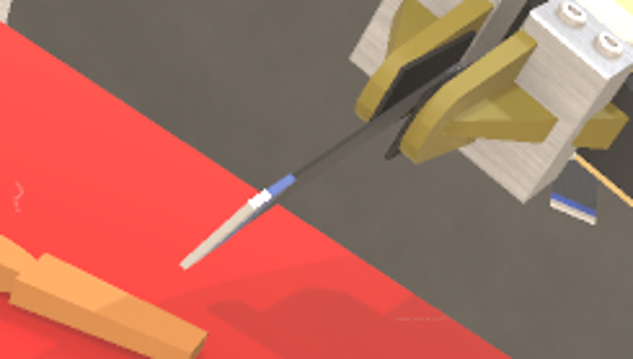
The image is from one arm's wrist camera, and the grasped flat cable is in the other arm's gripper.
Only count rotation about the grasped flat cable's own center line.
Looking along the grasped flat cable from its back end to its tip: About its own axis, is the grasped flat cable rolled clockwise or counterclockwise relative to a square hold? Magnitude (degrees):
counterclockwise, 15°
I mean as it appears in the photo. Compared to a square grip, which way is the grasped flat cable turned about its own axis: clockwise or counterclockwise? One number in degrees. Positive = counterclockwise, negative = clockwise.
-15
